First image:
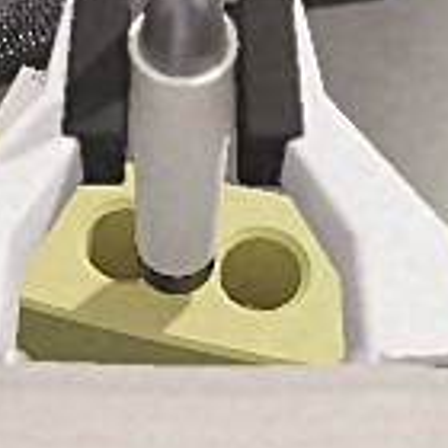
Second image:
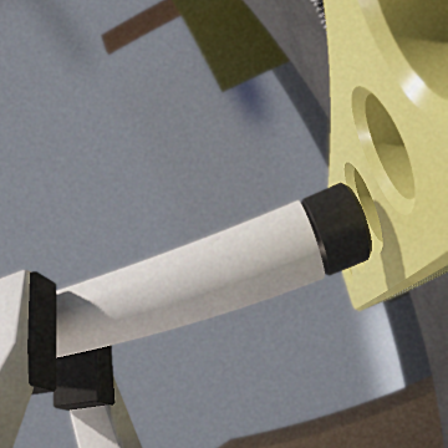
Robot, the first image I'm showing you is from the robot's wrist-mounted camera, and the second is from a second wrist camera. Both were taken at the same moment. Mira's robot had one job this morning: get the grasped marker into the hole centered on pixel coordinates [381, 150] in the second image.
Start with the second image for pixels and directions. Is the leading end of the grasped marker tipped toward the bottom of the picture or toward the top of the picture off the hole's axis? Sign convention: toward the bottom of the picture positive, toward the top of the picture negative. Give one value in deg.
0

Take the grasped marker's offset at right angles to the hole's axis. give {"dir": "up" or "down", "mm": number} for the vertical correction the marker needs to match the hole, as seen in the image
{"dir": "up", "mm": 8.7}

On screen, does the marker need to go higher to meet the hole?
Yes

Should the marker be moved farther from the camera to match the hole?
No

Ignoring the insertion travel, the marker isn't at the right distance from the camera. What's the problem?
It's too far from the camera.

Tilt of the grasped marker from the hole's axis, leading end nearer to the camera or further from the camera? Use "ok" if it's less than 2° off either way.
ok

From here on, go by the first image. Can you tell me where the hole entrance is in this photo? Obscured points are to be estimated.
(261, 270)

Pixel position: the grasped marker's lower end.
(176, 262)

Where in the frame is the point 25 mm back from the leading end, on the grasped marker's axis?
(178, 202)

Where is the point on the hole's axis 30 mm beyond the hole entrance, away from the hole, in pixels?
(275, 199)

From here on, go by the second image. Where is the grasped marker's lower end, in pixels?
(358, 219)

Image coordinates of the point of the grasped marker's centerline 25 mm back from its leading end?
(239, 266)

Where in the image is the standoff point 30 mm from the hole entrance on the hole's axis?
(211, 223)

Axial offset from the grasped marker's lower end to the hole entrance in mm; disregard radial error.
4.7 mm

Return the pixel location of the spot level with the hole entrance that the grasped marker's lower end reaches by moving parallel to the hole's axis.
(379, 210)

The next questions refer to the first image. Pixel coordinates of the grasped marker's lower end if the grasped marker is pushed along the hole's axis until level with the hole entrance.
(175, 272)
